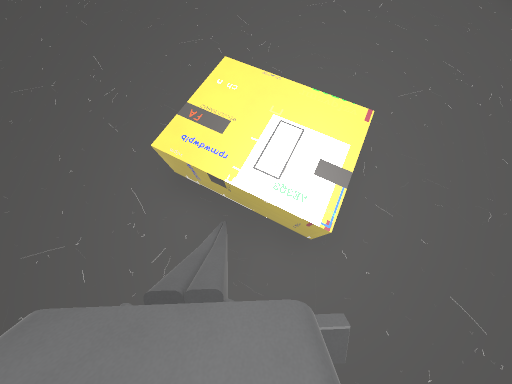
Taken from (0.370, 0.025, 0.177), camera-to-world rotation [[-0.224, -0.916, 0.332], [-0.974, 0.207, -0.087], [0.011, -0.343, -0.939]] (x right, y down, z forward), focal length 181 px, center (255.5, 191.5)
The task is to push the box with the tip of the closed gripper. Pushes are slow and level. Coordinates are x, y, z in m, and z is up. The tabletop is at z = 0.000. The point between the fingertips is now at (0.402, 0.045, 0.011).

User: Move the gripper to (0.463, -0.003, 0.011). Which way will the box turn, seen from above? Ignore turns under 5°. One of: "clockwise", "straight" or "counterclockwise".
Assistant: straight

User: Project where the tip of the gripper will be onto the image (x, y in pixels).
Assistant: (260, 159)

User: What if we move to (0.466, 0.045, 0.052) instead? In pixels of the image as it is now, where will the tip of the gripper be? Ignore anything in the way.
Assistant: (203, 141)

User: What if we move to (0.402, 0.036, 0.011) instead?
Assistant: (233, 225)

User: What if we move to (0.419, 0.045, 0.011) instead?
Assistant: (221, 209)

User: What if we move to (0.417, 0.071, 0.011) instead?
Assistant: (193, 217)
